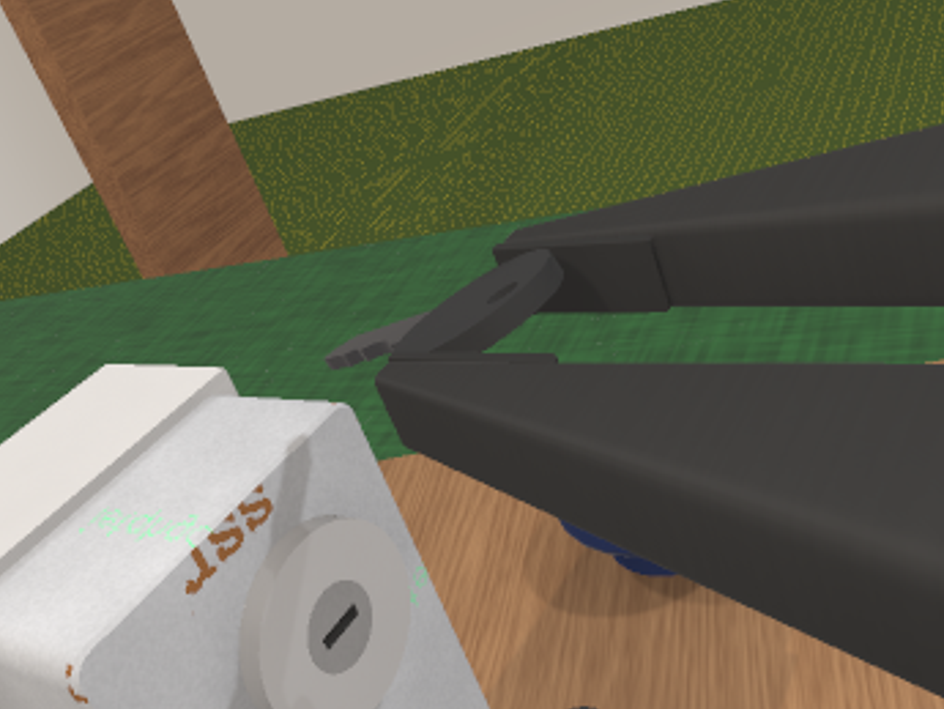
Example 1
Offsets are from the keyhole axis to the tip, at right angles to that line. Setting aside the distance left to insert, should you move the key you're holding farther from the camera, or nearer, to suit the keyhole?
Farther

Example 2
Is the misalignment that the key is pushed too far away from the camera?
No

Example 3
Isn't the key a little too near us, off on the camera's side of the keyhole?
Yes

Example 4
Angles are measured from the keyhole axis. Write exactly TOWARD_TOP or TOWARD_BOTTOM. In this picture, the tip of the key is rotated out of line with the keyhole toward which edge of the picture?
TOWARD_BOTTOM

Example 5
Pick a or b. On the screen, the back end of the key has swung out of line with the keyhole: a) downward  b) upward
b

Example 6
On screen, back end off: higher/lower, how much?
Higher, 5.5°

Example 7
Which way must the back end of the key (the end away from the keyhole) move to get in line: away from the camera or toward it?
Away from the camera

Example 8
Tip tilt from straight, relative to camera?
19.9° away from the camera.

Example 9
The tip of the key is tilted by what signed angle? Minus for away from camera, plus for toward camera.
-19.9°

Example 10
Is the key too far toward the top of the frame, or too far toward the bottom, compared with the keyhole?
Too far toward the top

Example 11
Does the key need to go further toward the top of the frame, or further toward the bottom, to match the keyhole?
Further toward the bottom

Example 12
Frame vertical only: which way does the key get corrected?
Toward the bottom
